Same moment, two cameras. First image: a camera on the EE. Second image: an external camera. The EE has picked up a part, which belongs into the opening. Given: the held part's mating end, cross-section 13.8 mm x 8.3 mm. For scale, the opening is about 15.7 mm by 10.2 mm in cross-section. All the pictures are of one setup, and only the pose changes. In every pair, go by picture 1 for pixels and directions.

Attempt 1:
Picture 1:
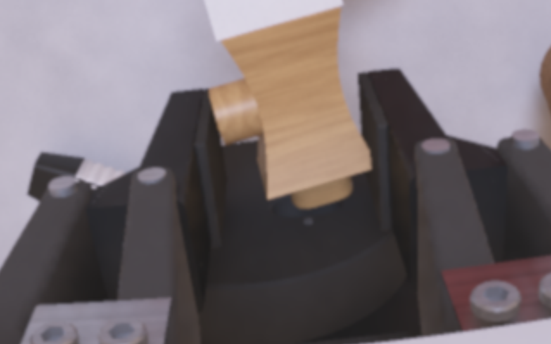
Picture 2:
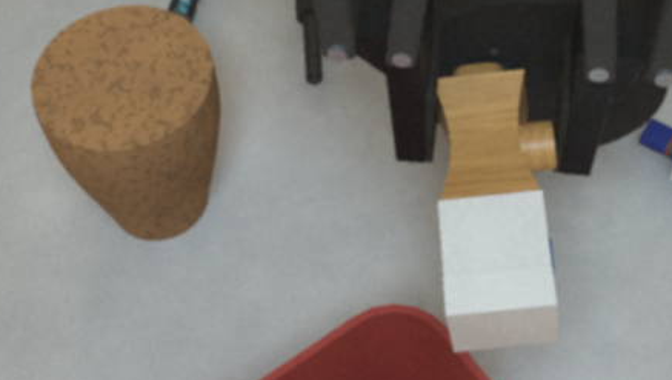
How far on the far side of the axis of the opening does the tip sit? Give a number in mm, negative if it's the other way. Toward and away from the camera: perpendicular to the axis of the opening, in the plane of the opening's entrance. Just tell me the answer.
-1.7

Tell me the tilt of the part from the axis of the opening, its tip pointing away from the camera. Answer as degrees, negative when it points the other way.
-2

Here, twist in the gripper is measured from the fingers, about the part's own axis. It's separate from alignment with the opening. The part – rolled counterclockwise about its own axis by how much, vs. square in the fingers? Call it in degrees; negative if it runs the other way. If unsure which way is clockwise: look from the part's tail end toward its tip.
6

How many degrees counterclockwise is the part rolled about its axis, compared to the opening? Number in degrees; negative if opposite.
6

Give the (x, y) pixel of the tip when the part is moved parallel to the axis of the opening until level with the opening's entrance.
(324, 205)

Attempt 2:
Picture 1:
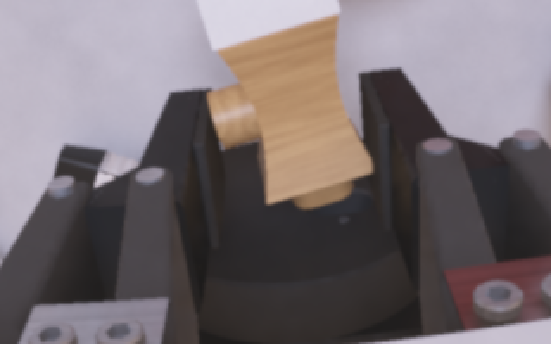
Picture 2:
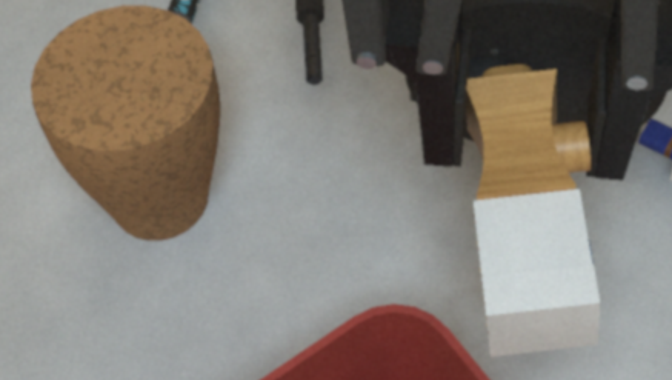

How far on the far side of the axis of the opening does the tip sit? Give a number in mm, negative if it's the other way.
-6.1

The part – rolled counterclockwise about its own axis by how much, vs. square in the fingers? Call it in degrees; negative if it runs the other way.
4

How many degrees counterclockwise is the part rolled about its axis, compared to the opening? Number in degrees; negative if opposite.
4

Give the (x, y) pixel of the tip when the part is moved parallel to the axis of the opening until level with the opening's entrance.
(325, 216)

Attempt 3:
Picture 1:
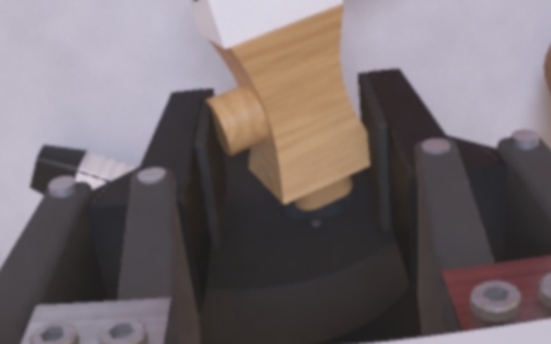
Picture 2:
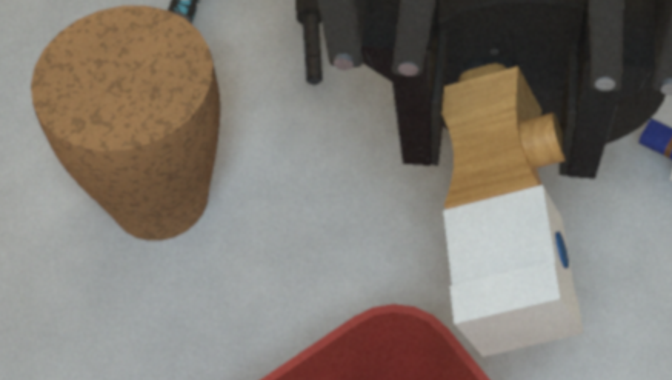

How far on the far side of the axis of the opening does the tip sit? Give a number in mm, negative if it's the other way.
-0.3

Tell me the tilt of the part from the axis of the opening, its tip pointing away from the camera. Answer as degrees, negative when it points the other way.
-1

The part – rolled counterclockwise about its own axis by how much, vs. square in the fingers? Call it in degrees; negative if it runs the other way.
19

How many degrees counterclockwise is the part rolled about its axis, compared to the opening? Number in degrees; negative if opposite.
19

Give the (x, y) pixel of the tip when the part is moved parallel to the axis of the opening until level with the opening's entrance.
(324, 203)

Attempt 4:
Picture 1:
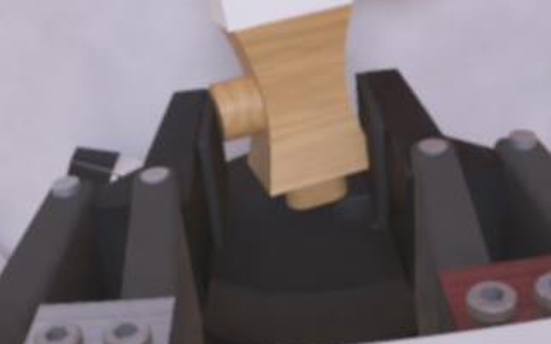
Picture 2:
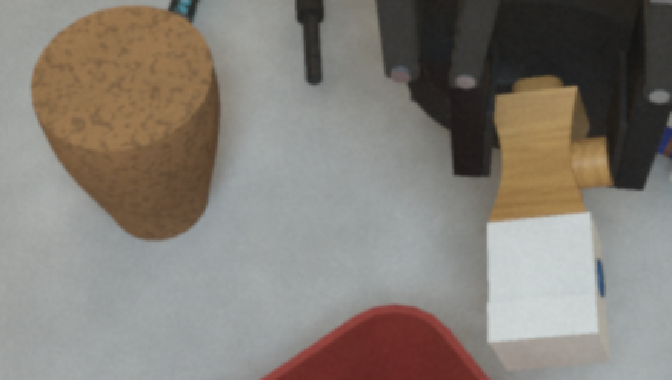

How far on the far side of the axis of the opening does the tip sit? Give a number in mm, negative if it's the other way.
-2.2

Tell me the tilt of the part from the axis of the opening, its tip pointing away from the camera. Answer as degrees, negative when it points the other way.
-6

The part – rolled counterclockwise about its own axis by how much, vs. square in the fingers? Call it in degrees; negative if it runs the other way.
13

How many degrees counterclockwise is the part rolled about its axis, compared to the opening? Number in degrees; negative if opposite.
14

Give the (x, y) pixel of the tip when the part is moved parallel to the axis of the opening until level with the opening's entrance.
(318, 215)

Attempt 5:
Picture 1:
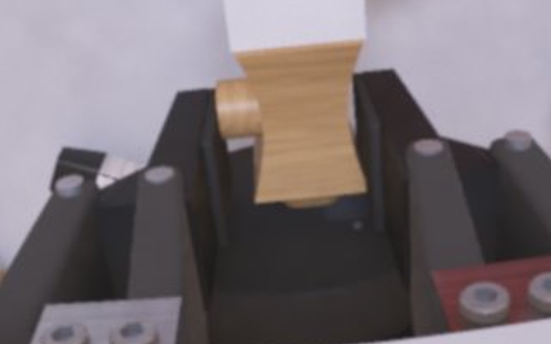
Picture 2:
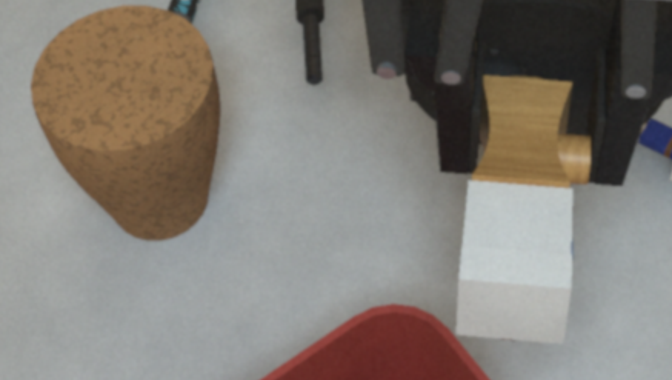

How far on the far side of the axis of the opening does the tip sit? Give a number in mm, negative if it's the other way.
4.6

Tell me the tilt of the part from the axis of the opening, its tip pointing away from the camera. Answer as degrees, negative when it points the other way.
8

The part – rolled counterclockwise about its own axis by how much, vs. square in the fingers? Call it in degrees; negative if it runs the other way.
0

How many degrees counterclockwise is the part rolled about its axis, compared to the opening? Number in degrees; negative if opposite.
0

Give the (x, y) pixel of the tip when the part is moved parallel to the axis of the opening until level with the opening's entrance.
(311, 199)
